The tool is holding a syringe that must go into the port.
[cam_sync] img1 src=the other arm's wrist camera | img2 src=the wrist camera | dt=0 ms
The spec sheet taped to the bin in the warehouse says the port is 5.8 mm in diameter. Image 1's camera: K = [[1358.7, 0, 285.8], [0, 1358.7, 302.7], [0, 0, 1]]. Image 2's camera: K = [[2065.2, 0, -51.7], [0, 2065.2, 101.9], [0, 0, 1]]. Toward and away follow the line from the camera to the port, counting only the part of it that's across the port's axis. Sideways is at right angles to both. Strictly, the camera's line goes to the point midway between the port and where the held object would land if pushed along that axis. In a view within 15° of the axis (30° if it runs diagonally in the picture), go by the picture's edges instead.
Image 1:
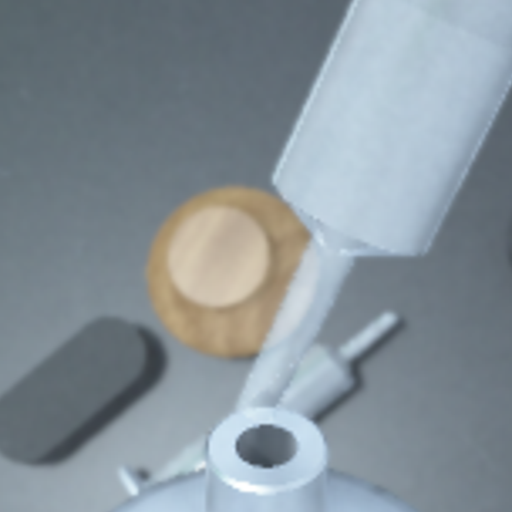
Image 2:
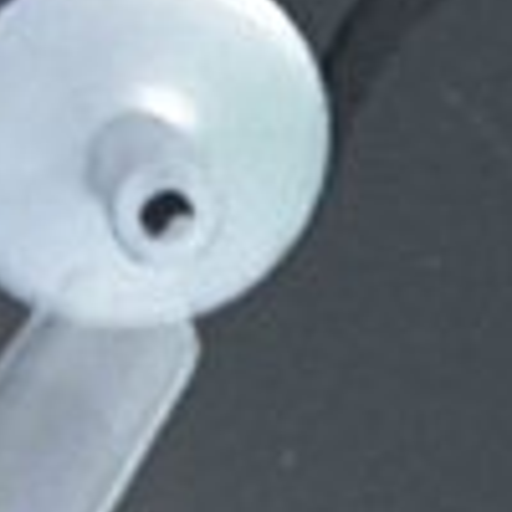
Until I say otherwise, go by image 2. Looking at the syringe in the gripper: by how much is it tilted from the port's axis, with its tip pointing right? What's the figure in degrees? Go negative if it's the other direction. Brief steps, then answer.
Tip at (186, 231)
30 mm back along its center line: (81, 391)
If it were straight, that would be at (249, 357)
The difference has a component of 167.3 px left
At about 11.84 px/mm, that's 167.3 / 11.84 = 14.1 mm
Its rear end leans asin(14.1 / 30) = 28° that way, so its tip points right
Answer: 28
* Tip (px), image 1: (254, 412)
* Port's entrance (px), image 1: (266, 445)
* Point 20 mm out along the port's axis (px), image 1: (268, 264)
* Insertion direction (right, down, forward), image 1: [-0.01, 0.80, 0.59]
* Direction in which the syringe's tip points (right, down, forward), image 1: [-0.41, 0.86, 0.31]
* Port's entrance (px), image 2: (167, 216)
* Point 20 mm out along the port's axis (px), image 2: (204, 292)
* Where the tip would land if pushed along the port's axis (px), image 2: (178, 216)
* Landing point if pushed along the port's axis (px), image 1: (254, 448)

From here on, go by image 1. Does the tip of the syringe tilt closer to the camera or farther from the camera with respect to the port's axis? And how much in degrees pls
Closer, 16°

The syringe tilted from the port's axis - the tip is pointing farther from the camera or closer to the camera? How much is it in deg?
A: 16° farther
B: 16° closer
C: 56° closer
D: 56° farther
B
